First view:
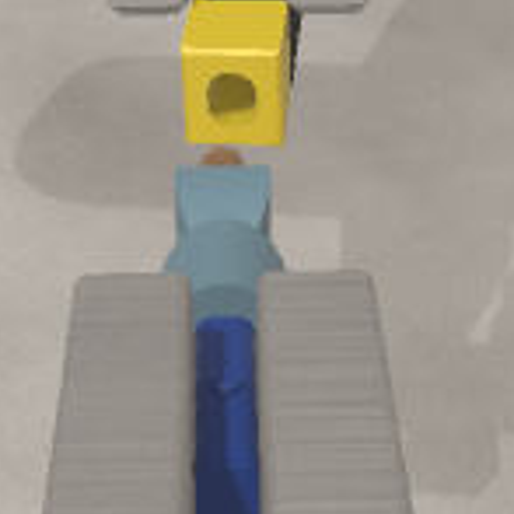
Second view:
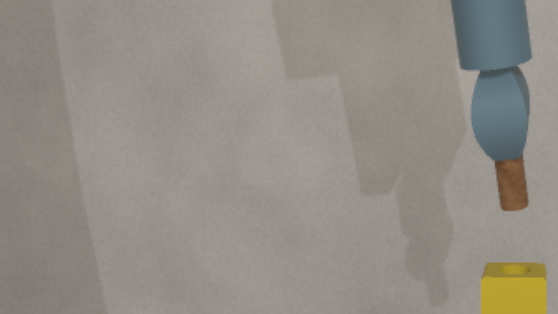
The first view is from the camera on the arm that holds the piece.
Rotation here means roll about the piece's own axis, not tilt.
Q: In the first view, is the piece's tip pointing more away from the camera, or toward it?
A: Away
